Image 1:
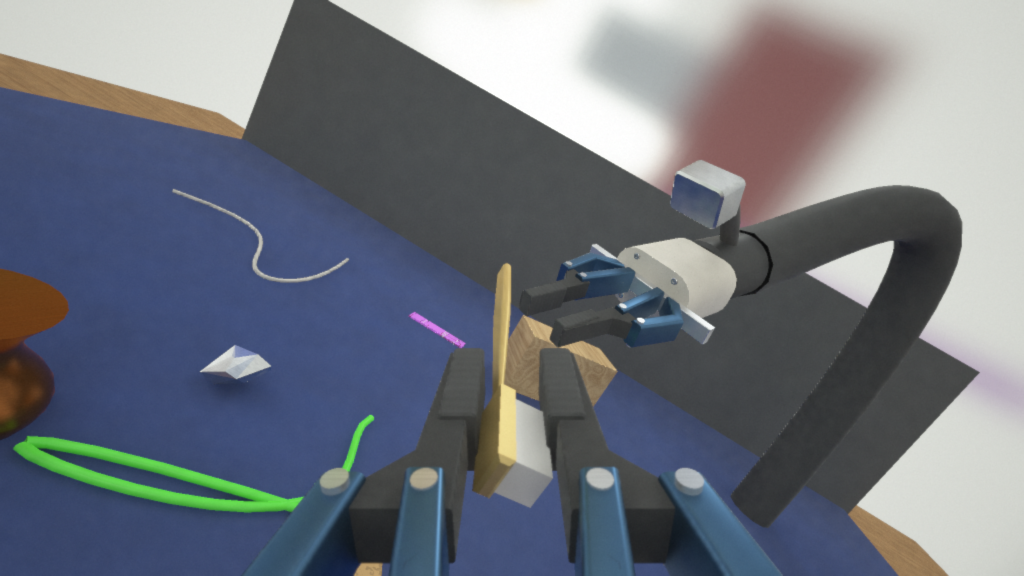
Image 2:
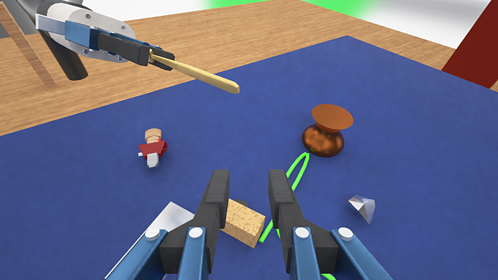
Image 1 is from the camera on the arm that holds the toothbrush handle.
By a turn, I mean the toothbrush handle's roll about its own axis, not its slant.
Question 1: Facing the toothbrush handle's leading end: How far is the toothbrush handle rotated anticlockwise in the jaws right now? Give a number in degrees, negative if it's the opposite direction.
+29.5
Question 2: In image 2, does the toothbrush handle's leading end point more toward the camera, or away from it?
Toward
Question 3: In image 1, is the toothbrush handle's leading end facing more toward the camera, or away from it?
Away
